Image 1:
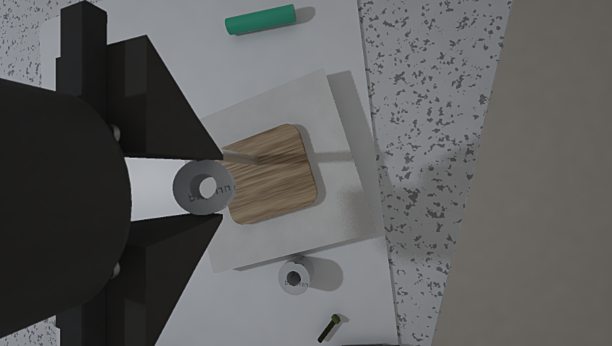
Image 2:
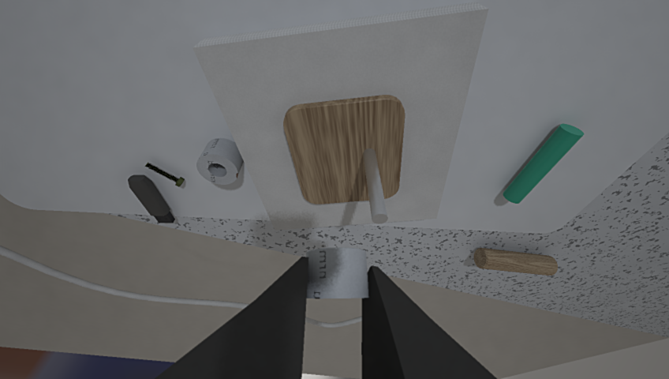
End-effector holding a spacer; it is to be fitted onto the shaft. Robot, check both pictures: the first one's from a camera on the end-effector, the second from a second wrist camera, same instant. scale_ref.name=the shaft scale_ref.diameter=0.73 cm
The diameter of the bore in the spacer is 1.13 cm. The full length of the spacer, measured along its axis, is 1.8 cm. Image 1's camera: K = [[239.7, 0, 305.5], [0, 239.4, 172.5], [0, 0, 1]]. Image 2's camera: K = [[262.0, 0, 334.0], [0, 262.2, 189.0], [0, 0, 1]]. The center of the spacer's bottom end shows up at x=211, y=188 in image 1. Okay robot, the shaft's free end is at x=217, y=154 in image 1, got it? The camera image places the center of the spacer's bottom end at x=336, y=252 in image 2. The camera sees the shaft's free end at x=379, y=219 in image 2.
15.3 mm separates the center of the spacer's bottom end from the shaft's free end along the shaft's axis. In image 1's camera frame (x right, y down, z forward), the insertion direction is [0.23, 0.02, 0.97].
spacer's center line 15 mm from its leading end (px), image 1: x=204, y=186
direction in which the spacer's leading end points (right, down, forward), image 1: [-0.18, 0.11, 0.98]
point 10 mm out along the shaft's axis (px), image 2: x=382, y=237
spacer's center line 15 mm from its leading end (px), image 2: x=336, y=290
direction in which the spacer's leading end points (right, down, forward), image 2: [-0.01, -0.93, 0.37]
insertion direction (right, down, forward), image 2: [0.00, -0.70, 0.71]
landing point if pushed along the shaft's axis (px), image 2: x=335, y=223
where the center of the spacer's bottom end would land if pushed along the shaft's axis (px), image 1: x=227, y=187
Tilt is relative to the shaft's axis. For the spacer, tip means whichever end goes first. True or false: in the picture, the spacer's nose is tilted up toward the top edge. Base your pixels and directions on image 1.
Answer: False
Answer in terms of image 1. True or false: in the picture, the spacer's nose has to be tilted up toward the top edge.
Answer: True
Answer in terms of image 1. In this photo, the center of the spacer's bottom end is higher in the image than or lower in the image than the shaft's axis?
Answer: lower
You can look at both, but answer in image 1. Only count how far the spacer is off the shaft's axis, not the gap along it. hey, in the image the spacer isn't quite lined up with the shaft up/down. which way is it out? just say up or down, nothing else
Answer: down
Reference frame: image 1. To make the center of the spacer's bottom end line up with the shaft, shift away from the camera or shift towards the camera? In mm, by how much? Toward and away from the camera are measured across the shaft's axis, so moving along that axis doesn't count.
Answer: away, 7.6 mm
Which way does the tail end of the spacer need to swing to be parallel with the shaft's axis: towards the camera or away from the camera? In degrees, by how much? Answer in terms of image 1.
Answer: away, 23°
